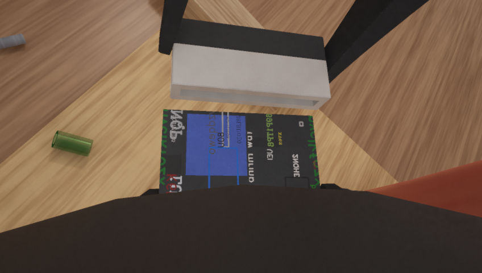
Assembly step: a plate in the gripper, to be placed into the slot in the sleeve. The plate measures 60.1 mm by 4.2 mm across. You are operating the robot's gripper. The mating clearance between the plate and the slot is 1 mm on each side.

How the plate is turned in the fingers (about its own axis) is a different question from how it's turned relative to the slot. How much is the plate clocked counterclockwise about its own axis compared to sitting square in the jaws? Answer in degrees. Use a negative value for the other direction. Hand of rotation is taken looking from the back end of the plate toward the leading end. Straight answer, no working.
-10.5

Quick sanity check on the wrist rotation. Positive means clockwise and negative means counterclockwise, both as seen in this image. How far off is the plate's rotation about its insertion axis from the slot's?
-3.8°

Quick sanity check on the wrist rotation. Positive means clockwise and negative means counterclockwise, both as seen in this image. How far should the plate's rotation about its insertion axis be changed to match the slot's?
3.8°

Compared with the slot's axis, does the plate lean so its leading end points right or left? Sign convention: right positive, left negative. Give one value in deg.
0.0

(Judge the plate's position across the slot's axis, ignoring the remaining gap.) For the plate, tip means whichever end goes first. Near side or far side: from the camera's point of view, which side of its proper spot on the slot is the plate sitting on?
Near side

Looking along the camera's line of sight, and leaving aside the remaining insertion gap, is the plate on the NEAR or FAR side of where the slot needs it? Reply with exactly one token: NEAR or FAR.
NEAR
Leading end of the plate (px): (239, 114)
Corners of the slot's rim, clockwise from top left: (180, 89), (319, 100), (313, 106), (179, 95)
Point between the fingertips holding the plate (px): (242, 200)
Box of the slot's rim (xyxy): [179, 89, 319, 106]
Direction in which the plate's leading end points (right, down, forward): [-0.03, -0.94, 0.33]
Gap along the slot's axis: 12 mm
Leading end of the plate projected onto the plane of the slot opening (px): (239, 88)
